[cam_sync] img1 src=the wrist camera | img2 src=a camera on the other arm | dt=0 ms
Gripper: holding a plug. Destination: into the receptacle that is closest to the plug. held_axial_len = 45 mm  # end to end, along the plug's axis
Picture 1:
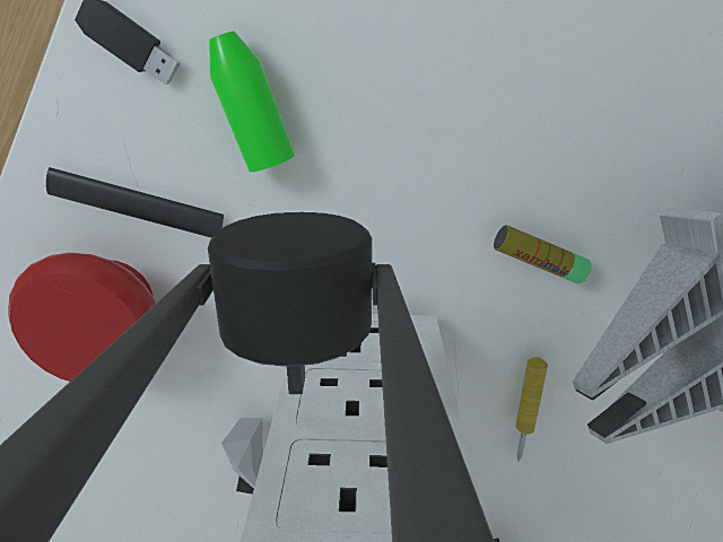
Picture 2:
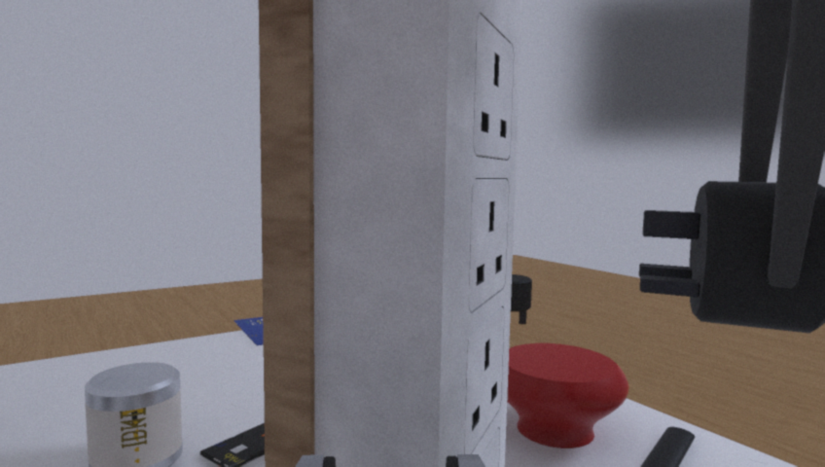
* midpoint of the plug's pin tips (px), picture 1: (300, 371)

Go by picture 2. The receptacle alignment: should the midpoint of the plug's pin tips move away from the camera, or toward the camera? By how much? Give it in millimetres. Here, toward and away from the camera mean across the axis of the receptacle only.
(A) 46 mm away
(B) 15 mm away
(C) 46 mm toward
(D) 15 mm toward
D

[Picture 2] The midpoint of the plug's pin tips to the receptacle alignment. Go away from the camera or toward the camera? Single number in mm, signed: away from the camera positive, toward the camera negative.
-15
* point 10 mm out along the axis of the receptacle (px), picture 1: (349, 459)
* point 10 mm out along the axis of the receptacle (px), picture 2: (522, 241)
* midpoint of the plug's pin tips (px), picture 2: (641, 246)
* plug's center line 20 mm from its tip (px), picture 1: (296, 315)
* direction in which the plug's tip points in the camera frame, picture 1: [0.00, 0.91, 0.41]
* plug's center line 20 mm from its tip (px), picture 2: (713, 251)

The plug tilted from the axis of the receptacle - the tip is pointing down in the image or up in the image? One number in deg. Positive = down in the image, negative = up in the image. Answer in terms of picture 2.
0
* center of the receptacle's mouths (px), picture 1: (348, 481)
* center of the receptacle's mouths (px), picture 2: (491, 239)
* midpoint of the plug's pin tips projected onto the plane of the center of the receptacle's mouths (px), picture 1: (304, 477)
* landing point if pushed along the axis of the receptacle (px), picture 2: (502, 238)

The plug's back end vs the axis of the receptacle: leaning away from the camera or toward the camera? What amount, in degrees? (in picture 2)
1 degree away

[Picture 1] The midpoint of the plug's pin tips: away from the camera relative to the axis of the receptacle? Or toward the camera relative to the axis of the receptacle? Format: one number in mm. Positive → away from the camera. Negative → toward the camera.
2

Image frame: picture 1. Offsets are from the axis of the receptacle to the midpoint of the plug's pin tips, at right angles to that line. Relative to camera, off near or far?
Far
